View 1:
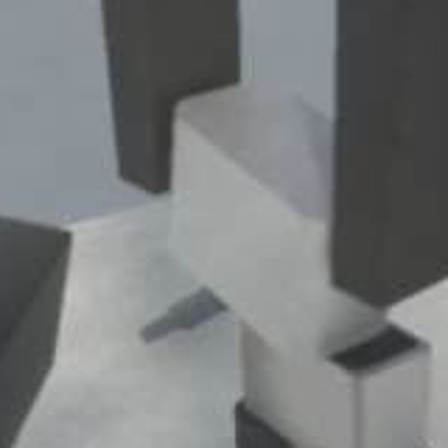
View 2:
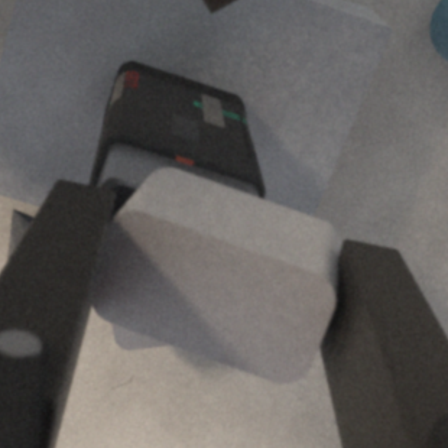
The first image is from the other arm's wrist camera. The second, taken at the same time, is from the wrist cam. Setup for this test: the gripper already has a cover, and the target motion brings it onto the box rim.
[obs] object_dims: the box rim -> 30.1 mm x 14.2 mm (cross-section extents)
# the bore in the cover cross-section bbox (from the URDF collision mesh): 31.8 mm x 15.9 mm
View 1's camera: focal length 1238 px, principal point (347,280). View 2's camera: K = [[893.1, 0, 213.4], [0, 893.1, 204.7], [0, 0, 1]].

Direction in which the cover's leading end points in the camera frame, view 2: [0.16, -0.31, 0.94]

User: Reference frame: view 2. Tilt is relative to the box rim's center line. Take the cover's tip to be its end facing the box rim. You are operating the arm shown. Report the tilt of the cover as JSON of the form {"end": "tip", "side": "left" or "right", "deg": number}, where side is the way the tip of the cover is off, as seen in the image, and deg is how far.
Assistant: {"end": "tip", "side": "right", "deg": 12}

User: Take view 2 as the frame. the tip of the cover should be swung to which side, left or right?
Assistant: left
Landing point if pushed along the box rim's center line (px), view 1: (276,306)

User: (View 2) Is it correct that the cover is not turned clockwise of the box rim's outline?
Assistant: Yes

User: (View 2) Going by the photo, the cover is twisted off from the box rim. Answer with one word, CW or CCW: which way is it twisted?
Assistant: CCW
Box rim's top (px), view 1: (331,322)
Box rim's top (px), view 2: (176,236)

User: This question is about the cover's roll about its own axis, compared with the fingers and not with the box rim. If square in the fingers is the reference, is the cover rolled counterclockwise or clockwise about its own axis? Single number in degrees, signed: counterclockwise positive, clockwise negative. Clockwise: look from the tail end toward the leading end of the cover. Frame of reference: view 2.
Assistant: -4
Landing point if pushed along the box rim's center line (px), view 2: (231,233)
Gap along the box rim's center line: 4 mm

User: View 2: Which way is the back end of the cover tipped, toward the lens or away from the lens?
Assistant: Toward the lens

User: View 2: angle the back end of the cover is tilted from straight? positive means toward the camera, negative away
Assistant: +5°
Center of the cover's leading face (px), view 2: (232,243)
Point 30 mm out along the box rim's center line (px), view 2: (177,322)

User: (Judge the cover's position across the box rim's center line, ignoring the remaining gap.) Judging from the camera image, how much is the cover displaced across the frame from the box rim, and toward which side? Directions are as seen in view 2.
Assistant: 10 mm toward the right
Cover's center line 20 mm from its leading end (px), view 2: (213,289)
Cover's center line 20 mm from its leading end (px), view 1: (289,168)
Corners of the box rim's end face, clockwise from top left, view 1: (232,299), (308,272), (437,347), (358,380)
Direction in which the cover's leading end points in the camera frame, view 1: [-0.13, 0.79, 0.60]
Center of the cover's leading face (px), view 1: (275,283)
